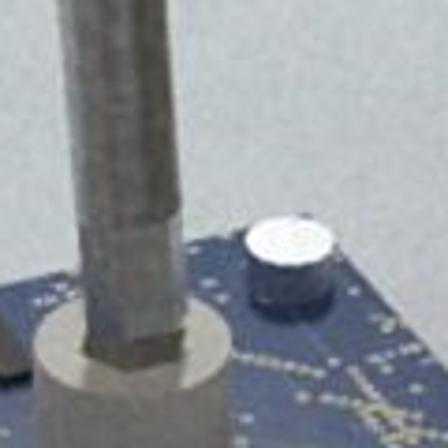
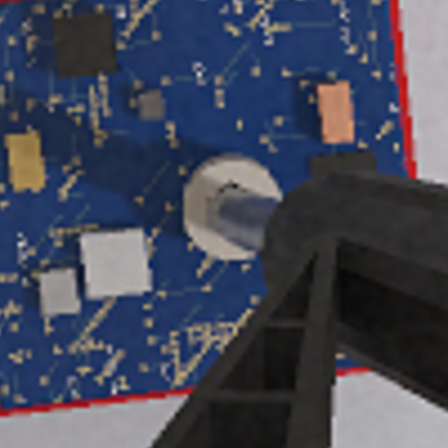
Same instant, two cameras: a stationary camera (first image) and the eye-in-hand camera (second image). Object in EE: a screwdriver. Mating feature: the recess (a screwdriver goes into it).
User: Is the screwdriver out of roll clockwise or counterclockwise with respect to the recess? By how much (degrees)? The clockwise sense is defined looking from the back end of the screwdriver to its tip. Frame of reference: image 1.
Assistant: 5.9 degrees clockwise
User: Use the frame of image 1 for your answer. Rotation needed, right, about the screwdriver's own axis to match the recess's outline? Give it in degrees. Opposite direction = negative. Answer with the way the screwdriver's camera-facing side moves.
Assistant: 5.9
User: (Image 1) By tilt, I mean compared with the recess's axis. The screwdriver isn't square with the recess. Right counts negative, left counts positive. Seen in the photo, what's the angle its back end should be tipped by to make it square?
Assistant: -5.2°
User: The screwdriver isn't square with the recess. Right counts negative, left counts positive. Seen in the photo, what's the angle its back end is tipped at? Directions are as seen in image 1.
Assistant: 5.2°
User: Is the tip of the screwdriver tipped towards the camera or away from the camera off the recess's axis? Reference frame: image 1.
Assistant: towards
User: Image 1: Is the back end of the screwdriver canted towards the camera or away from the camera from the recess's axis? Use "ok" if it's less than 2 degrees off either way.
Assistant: away
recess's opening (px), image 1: (133, 341)
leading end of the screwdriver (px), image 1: (138, 326)
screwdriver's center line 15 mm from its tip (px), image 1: (124, 150)
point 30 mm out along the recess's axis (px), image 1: (139, 13)
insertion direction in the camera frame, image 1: [-0.08, 0.91, 0.40]
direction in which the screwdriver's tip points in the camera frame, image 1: [0.04, 0.97, 0.24]
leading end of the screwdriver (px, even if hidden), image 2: (228, 213)
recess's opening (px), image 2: (233, 210)
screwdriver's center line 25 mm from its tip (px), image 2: (270, 228)
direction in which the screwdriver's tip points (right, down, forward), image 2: [-0.33, -0.07, 0.94]
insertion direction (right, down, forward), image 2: [-0.13, -0.10, 0.99]
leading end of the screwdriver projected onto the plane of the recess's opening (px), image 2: (228, 211)
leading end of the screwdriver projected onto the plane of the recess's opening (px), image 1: (138, 345)
